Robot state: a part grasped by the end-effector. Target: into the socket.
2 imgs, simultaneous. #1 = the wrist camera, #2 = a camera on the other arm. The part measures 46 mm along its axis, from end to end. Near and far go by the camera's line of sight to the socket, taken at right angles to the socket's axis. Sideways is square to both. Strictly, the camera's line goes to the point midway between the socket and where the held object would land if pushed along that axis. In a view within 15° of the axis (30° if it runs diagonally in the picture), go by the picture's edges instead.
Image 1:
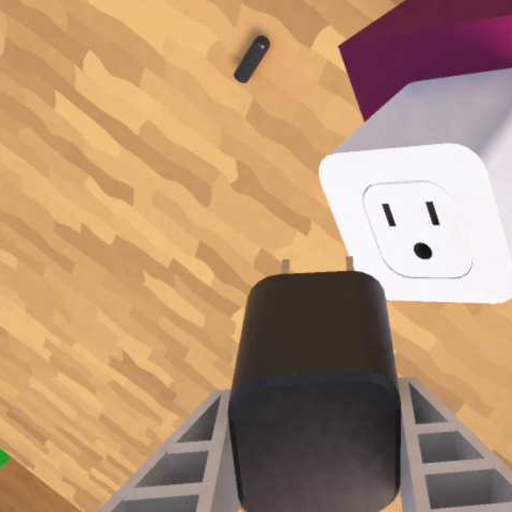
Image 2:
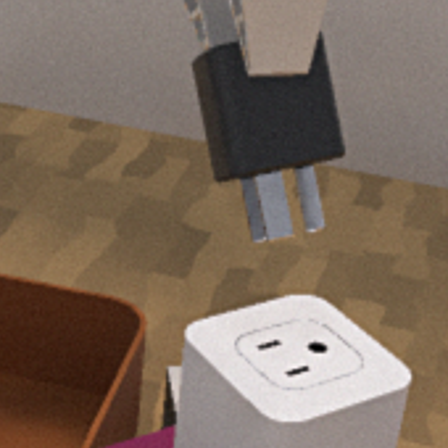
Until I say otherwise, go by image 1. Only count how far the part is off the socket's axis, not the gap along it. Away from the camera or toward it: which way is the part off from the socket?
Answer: toward
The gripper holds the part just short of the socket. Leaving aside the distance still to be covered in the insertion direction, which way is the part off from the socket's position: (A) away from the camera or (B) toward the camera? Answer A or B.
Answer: B
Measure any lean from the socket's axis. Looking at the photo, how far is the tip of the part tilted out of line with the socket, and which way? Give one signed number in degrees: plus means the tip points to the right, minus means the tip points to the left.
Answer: -20.9°
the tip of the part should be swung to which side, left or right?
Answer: right
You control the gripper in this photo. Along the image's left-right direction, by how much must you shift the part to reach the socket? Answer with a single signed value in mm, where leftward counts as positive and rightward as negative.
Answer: -8 mm
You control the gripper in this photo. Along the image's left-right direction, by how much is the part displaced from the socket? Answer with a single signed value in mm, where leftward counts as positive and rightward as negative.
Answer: +8 mm
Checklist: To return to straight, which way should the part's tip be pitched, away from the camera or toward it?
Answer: The tip should be pitched 25.4° toward the camera.
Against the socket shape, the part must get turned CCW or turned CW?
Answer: CCW
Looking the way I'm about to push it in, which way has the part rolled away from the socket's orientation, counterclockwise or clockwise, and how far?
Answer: Clockwise, 17.5°.
